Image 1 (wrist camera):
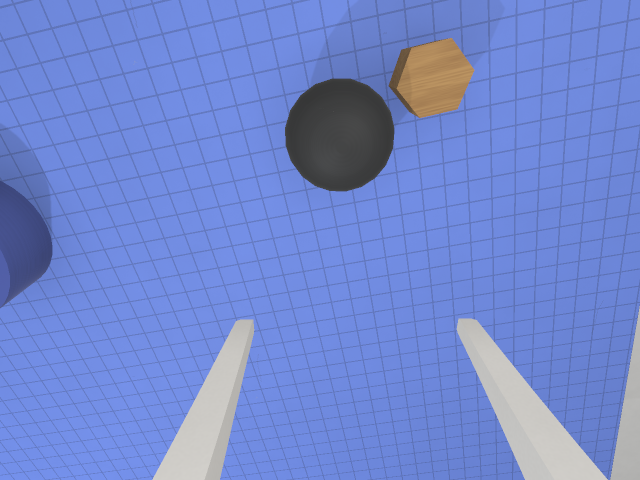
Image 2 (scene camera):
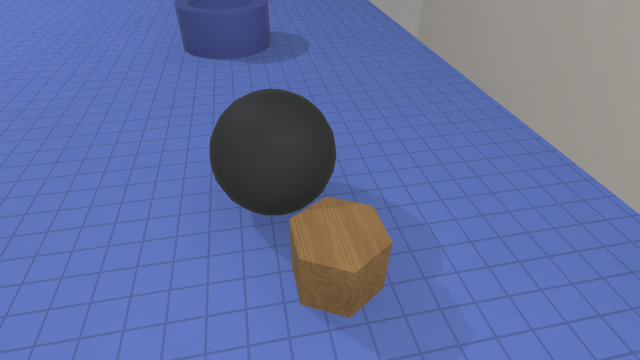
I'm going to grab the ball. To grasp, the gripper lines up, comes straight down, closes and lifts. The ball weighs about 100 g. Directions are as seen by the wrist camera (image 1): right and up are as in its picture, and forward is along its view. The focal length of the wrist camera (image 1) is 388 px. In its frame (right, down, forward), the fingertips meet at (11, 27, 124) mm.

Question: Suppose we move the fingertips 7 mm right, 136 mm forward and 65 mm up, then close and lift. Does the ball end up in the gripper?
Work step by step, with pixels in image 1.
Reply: Open fingertips: (298, 183) and (395, 183)
Their height above the table: 35 mm
Way in: clear.
The fingers overlap it by 20 mm from their tips.
They meet a corner or a slope.
That's too steep for friction to hold.
Answer: No
